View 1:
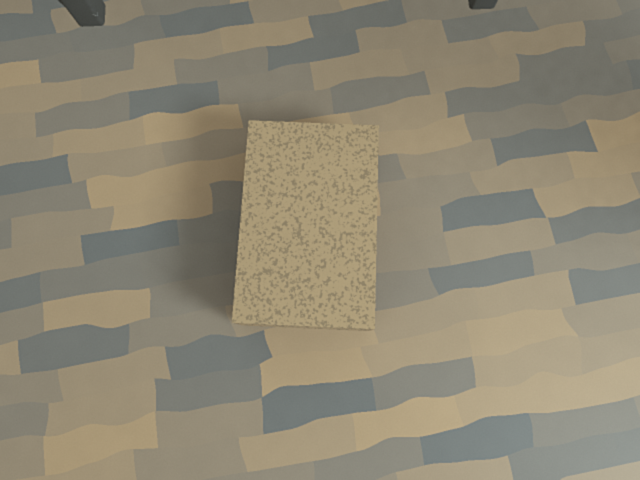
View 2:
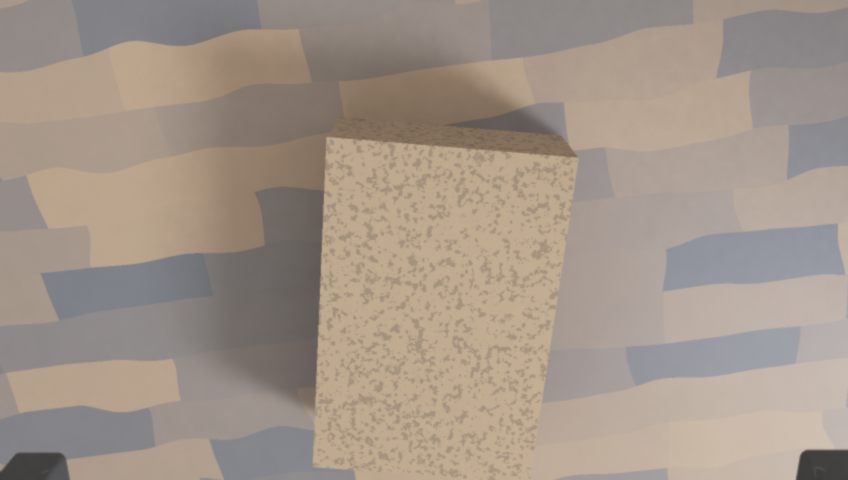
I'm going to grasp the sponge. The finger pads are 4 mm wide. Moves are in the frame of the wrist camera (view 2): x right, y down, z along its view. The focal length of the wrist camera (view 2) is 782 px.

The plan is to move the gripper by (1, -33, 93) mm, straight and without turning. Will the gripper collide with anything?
No

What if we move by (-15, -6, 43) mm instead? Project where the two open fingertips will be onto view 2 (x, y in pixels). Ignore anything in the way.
(95, 372) and (608, 369)

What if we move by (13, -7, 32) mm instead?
(228, 379) and (786, 376)
